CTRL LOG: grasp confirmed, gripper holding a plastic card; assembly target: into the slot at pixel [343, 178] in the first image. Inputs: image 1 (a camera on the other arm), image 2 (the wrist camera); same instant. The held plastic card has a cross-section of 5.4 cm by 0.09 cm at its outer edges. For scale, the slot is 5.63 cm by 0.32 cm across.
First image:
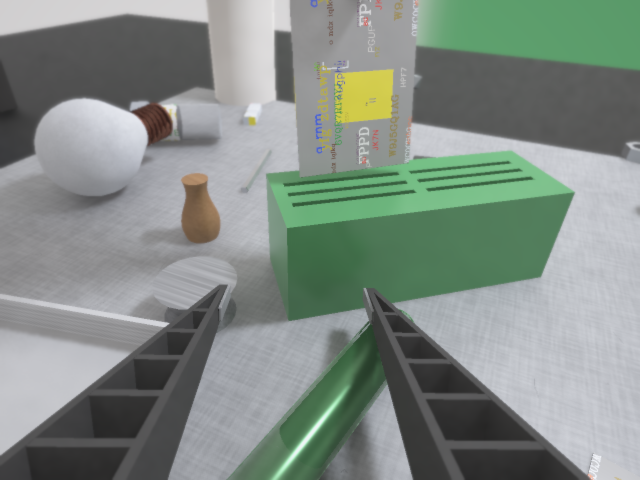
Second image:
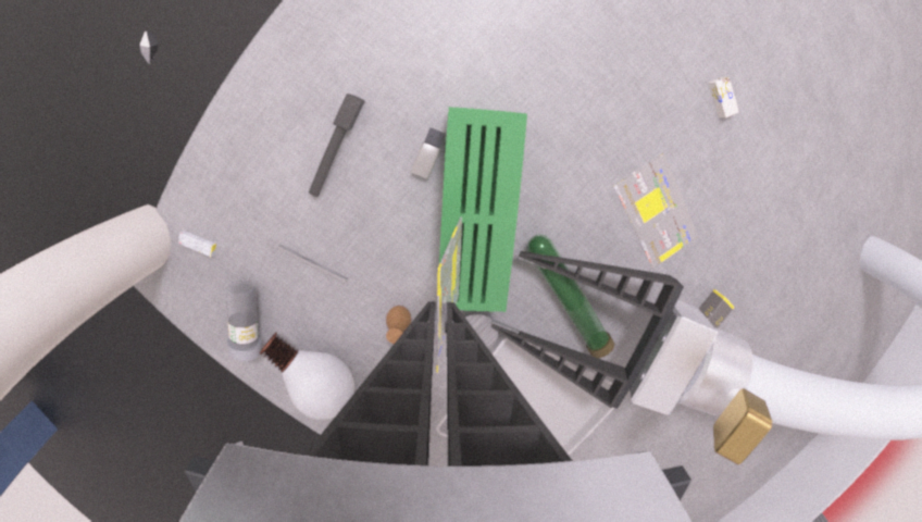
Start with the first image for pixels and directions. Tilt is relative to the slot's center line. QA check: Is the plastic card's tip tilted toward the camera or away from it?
The tip is tilted 7° toward the camera.
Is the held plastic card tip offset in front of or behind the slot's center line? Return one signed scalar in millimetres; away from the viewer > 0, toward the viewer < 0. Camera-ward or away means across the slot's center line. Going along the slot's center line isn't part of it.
2.3
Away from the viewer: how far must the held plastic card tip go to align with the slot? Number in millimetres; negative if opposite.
-2.3
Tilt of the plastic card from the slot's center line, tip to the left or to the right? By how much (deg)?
4° right
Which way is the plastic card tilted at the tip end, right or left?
Right
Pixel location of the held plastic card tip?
(355, 170)
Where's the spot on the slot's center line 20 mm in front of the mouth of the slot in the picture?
(345, 138)
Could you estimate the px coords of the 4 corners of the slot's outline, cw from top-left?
(283, 183), (397, 171), (399, 174), (284, 186)
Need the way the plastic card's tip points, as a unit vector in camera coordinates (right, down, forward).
[0.03, 0.89, 0.46]
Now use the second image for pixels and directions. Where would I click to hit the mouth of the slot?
(459, 263)
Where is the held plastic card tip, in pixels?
(459, 257)
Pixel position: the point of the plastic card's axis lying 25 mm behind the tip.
(454, 272)
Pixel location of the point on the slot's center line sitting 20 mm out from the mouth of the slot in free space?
(460, 275)
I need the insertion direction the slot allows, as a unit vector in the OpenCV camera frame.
[-0.03, -0.35, 0.94]
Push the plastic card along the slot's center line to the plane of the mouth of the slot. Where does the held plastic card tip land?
(459, 255)
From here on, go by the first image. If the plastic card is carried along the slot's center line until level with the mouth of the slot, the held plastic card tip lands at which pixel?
(355, 177)
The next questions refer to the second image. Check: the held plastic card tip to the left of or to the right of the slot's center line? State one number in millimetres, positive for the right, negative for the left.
0.7
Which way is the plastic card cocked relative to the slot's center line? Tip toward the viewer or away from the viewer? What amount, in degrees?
0°
